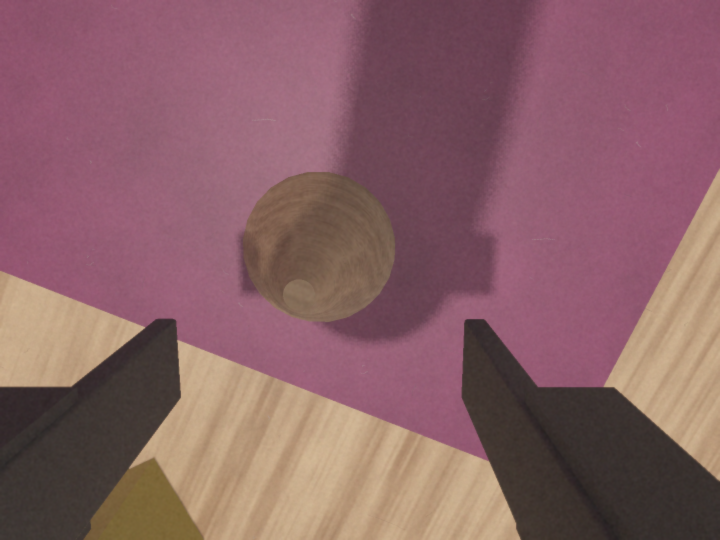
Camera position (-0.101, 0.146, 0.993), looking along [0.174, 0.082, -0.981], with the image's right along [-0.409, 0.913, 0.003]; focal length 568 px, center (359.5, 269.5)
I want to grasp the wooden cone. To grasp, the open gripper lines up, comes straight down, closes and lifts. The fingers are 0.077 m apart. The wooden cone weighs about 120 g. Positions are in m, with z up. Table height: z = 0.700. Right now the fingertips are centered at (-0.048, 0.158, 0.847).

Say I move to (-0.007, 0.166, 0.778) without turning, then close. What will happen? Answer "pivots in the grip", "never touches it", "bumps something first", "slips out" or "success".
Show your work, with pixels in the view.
Open fingertips: (211, 396) and (402, 396)
Their height above the table: 0.078 m
Way in: clear.
Between the pads: nothing. They close 0.023 m to the side of it.
Answer: never touches it

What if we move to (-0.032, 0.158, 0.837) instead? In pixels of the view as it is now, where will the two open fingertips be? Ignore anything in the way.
(169, 396) and (432, 396)

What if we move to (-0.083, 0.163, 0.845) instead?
(243, 251) and (534, 251)
